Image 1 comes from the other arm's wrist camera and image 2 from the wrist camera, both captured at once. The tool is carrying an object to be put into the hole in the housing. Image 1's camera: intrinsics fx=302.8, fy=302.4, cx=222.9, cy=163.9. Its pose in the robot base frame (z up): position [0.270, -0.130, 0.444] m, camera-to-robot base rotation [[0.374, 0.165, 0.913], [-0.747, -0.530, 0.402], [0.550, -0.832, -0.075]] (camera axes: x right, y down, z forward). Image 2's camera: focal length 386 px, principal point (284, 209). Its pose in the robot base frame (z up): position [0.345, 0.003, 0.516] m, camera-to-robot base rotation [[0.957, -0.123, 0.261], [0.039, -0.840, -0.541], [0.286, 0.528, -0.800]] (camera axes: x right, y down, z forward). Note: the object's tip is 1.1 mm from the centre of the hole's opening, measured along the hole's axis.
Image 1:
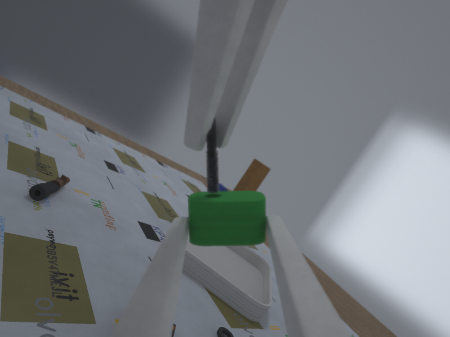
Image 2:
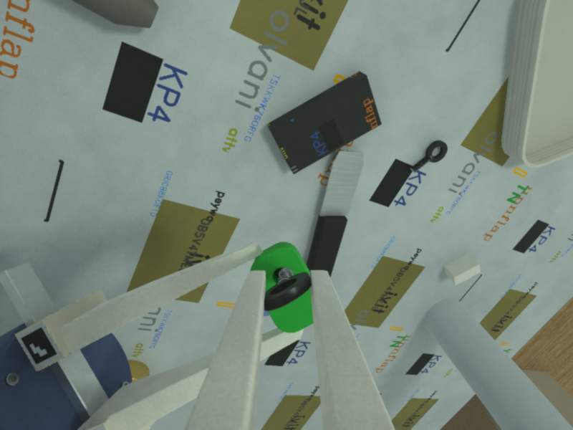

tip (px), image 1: (213, 192)
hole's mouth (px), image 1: (213, 195)
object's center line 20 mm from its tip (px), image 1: (211, 140)
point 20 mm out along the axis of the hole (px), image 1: (212, 143)
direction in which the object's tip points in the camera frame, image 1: [0.02, 0.99, 0.11]
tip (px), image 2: (285, 274)
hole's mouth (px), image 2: (281, 276)
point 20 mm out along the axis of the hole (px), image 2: (280, 292)
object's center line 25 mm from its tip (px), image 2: (285, 294)
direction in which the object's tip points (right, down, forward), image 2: [0.01, -0.05, 1.00]
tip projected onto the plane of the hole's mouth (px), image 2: (286, 274)
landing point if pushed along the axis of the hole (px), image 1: (213, 194)
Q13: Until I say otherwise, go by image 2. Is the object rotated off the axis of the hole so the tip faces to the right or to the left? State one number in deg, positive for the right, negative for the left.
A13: 0.0
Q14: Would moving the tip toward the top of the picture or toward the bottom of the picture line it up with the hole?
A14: down
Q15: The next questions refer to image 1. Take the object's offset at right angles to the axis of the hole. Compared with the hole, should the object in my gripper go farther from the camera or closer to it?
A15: It should go closer to the camera.
